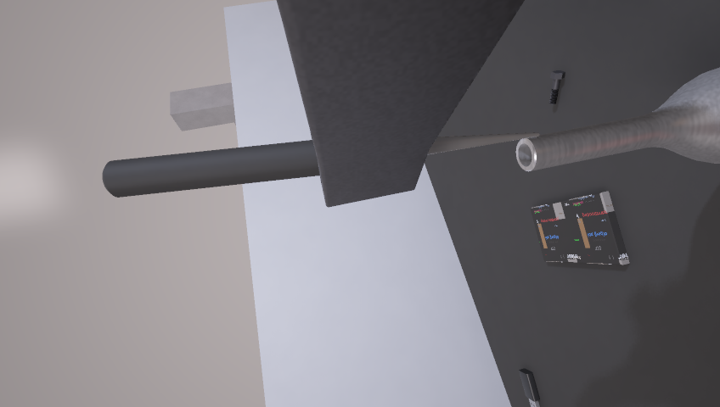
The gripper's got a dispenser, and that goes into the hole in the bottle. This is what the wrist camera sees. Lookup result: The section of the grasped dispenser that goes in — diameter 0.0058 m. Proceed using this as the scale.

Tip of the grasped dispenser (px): [538, 134]
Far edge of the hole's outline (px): [518, 156]
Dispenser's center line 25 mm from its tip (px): [449, 143]
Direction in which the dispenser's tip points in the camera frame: [0.99, -0.11, 0.05]
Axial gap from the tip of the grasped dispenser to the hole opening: 2 mm
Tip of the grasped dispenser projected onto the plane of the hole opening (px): [544, 133]

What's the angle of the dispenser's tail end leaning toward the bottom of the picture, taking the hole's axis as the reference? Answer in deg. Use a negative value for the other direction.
-5

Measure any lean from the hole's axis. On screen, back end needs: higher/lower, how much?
Lower, 5°

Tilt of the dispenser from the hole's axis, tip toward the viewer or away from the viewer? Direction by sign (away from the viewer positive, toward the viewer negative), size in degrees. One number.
-4

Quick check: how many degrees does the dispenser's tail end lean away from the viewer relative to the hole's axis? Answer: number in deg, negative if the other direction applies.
+4

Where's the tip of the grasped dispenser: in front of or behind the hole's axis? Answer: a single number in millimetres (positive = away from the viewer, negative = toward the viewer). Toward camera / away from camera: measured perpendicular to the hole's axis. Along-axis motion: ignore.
-11

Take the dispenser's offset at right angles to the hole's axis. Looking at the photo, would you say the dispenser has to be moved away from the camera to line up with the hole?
Yes
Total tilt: 6°
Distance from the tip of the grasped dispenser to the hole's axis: 12 mm
